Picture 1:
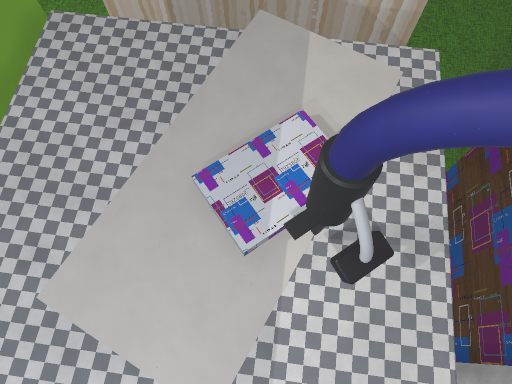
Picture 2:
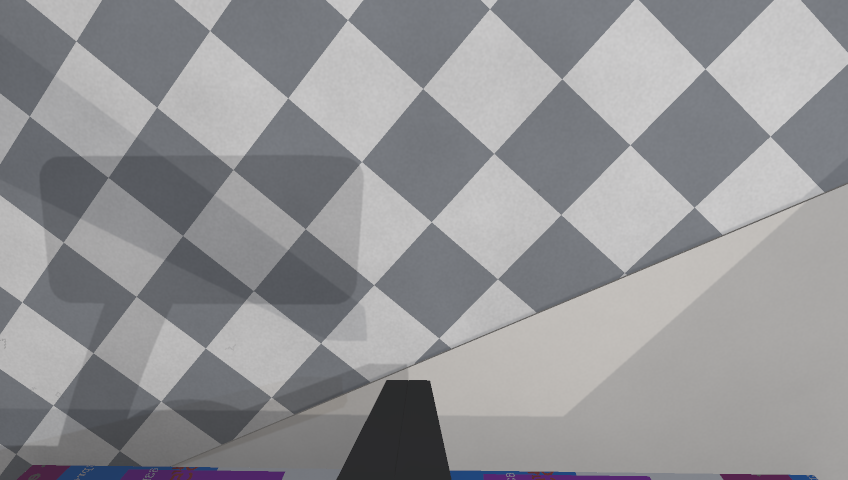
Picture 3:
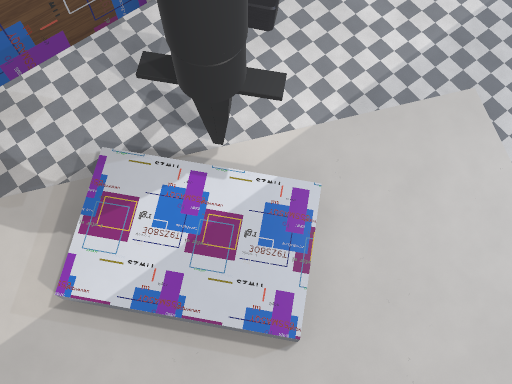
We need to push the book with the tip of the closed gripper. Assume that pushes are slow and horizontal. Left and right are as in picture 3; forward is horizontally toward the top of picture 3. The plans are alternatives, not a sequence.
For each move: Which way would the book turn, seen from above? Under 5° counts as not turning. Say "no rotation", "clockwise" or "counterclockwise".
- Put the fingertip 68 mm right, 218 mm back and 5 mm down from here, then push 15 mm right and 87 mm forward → counterclockwise
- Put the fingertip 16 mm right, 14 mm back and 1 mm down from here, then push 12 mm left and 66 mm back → clockwise
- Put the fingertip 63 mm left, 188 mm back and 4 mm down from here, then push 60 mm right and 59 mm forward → counterclockwise
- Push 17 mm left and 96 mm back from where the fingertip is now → no rotation
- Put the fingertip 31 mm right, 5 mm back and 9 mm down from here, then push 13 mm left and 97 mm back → clockwise
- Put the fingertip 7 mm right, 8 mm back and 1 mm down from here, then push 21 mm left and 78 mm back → no rotation
